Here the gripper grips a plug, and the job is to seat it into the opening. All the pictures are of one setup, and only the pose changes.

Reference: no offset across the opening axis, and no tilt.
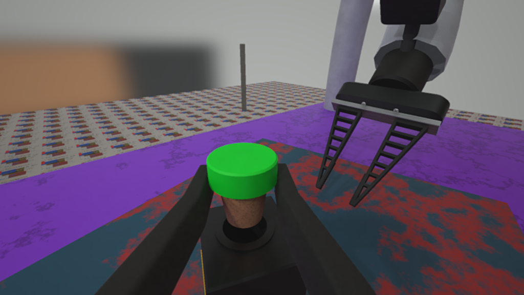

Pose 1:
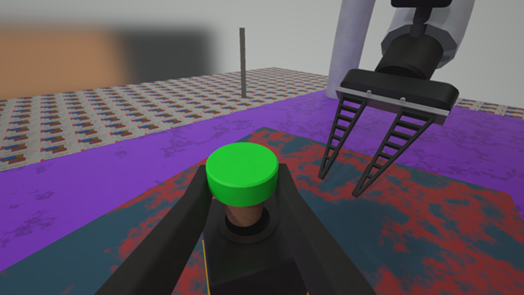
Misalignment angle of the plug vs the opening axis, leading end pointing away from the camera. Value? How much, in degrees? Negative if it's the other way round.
6
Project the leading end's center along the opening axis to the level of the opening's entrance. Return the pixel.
(244, 213)

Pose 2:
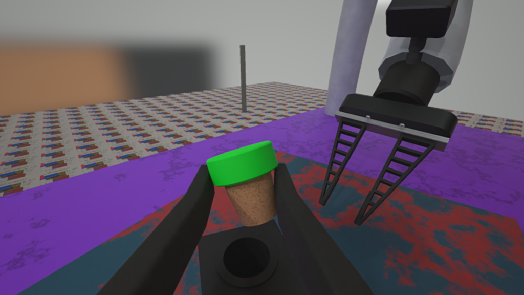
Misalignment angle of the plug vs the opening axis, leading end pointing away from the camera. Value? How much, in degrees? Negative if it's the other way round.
-21
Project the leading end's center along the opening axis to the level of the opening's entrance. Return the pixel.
(259, 246)

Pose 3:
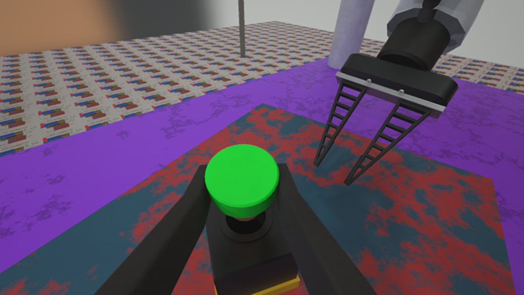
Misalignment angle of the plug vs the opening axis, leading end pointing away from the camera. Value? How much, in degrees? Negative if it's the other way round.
13
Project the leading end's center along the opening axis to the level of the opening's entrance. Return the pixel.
(245, 215)

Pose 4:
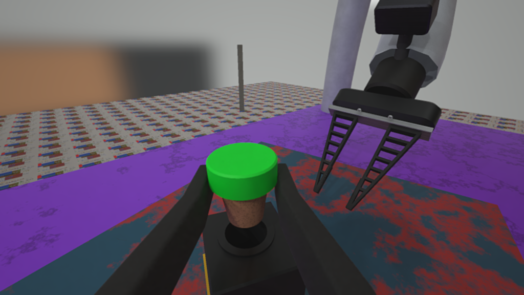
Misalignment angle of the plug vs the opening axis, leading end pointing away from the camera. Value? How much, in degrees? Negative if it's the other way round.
1
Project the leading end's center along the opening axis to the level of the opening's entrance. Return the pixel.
(246, 234)
